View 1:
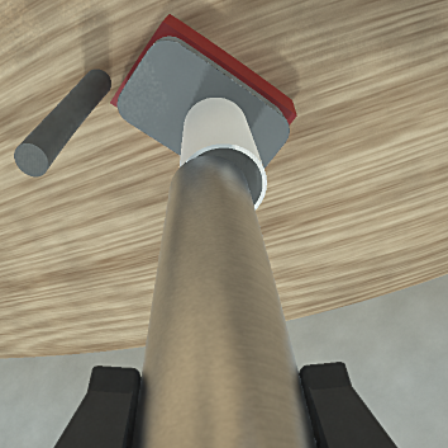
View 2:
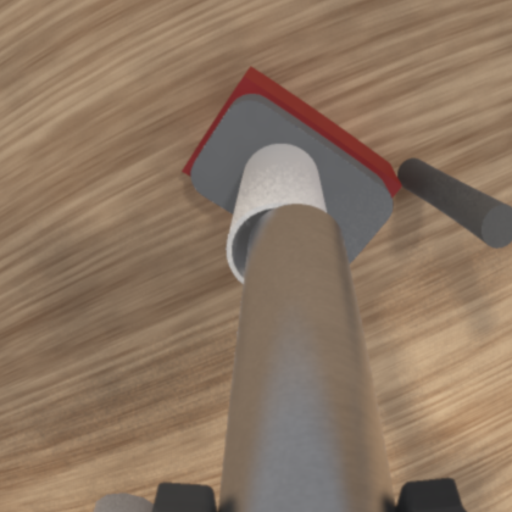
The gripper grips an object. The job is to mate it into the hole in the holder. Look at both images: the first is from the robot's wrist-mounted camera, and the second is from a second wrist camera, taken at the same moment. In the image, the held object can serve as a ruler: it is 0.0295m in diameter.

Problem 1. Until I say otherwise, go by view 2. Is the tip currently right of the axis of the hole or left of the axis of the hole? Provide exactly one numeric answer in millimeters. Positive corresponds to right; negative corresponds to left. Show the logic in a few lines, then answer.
Tip at [296, 247], hole at [279, 252]
Gap along the axis ≈ 1.0 mm
Pushed straight in, it lands at [296, 245]
Its miss has a component of 16.4 px right
Scale that way ≈ 3.24 px/mm
Offset = 16.4 / 3.24 = 5.1 mm
So: 5.1
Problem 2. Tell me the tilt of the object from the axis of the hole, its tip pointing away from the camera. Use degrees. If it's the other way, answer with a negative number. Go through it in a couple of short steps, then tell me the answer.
If it were straight, the object would be seen about 27° from end-on
It's seen about 31° from end-on
Its tail end leans 31 - 27 = 4° away from the camera, so its tip points toward the camera
So: -4
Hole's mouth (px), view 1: [222, 185]
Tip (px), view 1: [209, 192]
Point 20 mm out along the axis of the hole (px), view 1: [225, 212]
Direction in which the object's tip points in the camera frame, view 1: [0.00, -0.35, 0.94]
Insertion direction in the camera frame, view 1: [0.00, -0.40, 0.92]
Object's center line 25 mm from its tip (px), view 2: [298, 295]
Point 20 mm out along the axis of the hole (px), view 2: [279, 286]
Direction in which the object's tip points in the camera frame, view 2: [0.00, -0.51, 0.86]
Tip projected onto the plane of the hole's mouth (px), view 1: [208, 191]
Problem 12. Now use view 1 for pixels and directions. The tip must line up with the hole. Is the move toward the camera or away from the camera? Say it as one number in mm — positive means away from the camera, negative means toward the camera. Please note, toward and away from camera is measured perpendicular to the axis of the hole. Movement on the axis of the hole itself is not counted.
-1.9
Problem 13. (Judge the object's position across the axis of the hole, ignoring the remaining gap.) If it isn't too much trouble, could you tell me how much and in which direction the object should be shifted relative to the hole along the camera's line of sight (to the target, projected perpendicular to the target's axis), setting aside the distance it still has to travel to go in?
1.9 mm toward the camera
